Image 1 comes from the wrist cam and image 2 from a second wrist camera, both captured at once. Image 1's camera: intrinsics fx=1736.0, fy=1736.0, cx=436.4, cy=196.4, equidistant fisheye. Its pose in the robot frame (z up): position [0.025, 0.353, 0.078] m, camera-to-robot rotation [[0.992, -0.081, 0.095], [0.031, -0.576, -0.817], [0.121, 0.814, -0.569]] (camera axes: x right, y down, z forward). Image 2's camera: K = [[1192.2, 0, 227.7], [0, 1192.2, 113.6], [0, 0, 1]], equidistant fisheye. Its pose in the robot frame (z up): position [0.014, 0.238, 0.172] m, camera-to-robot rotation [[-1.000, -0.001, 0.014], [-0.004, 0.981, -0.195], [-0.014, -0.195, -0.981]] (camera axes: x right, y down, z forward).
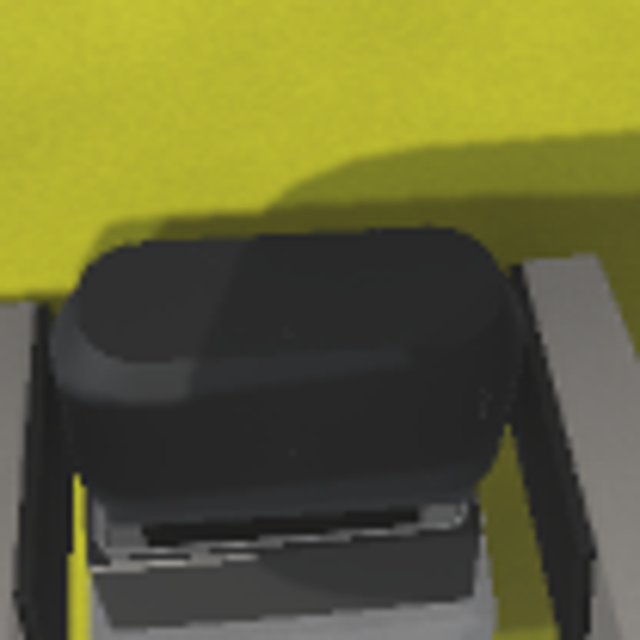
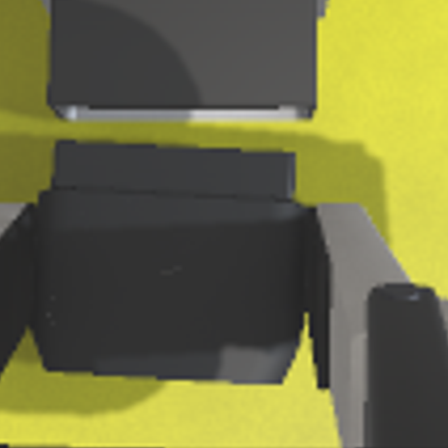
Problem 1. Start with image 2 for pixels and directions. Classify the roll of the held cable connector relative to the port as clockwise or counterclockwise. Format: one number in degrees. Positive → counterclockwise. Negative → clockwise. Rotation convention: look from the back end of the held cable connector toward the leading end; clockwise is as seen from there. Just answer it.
0
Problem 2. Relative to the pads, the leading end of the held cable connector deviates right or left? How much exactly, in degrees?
Right, 3 degrees
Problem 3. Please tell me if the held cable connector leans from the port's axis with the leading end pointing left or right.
Right
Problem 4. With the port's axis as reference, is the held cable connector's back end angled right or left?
Left
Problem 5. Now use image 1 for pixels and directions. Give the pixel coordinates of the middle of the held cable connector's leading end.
[287, 477]
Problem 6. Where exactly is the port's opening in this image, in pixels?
[279, 497]
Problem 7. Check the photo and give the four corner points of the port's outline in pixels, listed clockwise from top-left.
[98, 471], [452, 441], [464, 521], [101, 553]
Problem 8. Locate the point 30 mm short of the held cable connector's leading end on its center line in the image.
[289, 304]
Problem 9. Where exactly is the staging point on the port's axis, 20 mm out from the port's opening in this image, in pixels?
[267, 396]
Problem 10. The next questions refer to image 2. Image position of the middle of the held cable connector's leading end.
[175, 150]
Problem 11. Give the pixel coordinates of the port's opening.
[183, 113]
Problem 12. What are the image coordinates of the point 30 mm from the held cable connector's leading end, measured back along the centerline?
[163, 366]
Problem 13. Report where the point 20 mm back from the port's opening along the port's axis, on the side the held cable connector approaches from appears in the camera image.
[181, 255]
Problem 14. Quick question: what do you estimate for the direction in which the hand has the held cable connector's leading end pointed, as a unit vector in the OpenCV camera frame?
[0.05, -0.98, 0.19]
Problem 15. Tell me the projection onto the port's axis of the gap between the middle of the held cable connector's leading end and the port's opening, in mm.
5.3 mm
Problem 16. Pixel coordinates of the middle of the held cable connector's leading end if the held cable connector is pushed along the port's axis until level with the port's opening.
[176, 113]
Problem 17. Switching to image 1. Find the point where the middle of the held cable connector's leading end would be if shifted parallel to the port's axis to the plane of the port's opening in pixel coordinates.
[289, 502]
